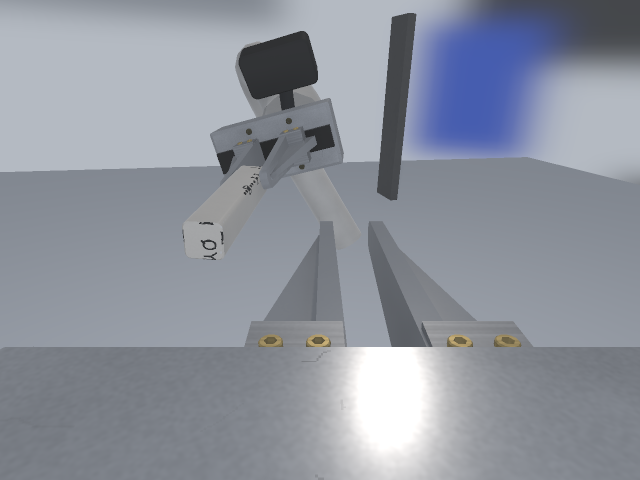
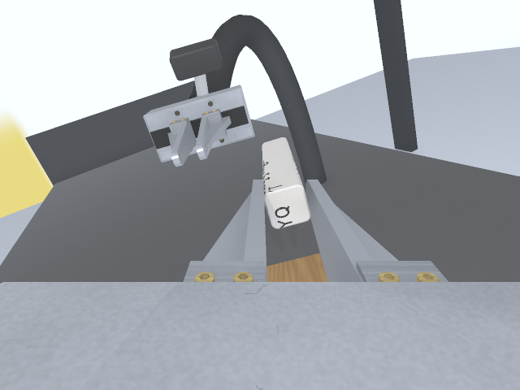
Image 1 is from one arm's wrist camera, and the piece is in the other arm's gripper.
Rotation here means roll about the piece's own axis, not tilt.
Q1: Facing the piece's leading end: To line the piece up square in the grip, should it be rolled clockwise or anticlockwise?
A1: Anticlockwise
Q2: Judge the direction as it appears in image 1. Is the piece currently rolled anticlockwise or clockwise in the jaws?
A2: Clockwise
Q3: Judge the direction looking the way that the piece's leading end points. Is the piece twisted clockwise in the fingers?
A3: No
